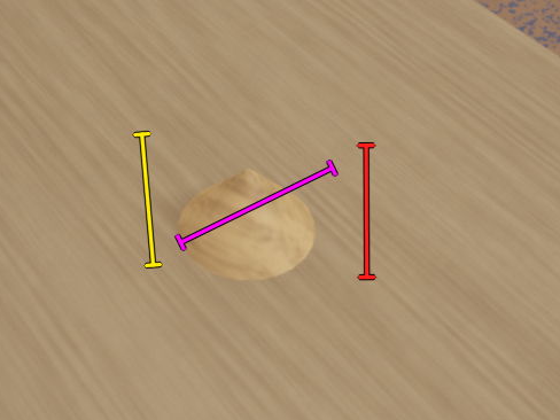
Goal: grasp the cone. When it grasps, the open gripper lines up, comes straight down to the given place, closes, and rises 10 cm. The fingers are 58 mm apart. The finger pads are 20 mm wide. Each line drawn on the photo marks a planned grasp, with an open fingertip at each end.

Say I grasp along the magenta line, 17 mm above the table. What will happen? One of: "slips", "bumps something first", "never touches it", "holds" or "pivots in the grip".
slips
